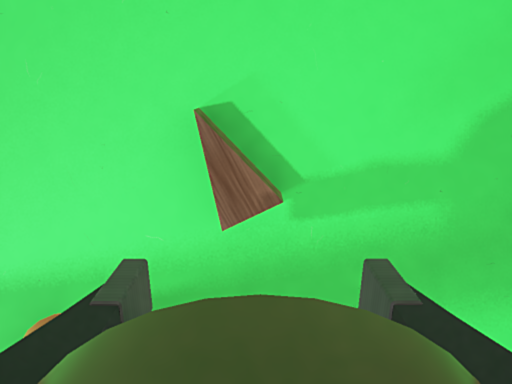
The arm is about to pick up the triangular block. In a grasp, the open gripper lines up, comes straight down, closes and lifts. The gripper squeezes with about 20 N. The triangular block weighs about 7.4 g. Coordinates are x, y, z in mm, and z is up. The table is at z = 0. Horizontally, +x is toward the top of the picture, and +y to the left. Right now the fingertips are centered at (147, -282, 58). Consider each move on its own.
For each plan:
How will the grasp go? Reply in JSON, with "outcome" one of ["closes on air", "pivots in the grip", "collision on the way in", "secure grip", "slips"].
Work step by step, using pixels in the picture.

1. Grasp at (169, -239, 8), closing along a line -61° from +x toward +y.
Open fingertips: (98, 216) and (226, 145)
Their height above the table: 8 mm
Way in: a finger hits the triangular block at (238, 166).
Answer: {"outcome": "collision on the way in"}

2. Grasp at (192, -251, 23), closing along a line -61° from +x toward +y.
Open fingertips: (104, 178) and (255, 93)
Their height above the table: 23 mm
Way in: clear.
Between the pads: nothing. They close 8 mm short of it.
Answer: {"outcome": "closes on air"}

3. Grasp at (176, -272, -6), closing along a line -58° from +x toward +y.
Open fingertips: (175, 195) and (295, 121)
Their height above the table: -6 mm
Way in: a finger hits the table at (159, 185).
Answer: {"outcome": "collision on the way in"}
